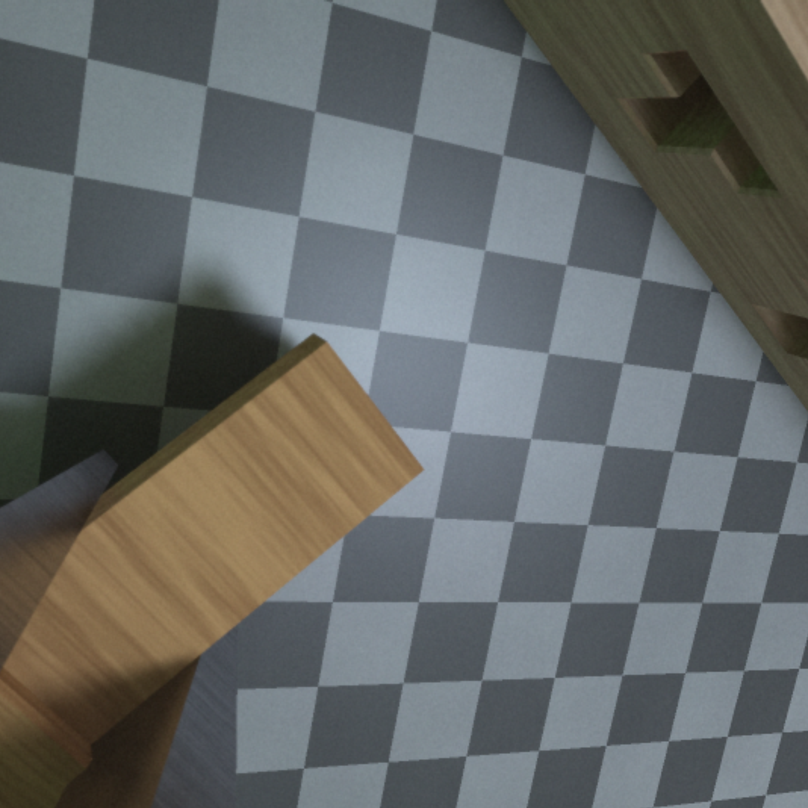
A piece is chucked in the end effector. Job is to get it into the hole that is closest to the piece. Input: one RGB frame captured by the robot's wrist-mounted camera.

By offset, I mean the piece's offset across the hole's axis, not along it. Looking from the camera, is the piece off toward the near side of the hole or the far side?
Far side

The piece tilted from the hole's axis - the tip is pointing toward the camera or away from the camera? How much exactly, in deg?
away, 4°

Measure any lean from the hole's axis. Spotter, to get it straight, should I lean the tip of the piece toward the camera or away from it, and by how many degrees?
Toward the camera, 4°

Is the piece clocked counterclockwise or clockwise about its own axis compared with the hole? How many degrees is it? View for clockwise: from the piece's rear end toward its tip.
counterclockwise, 2°

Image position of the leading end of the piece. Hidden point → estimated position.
(354, 391)

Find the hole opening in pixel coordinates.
(682, 126)

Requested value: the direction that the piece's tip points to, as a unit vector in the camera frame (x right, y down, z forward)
[0.75, -0.63, 0.21]

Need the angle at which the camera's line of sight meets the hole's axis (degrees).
66°

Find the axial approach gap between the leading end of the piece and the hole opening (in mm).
66 mm

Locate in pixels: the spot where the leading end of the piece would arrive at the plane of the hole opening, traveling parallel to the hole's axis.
(632, 99)
